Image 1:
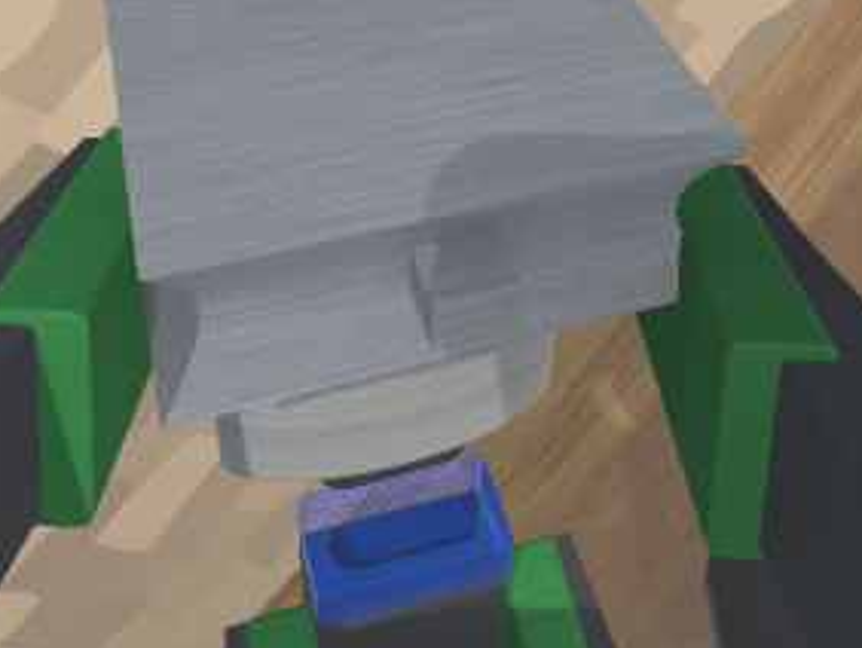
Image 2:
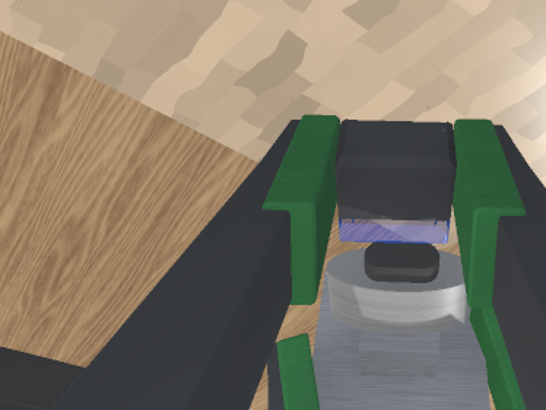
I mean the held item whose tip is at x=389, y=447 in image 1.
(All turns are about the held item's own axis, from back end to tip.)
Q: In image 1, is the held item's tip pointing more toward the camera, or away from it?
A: away
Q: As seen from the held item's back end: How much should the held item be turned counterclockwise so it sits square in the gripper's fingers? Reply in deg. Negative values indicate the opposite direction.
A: -19
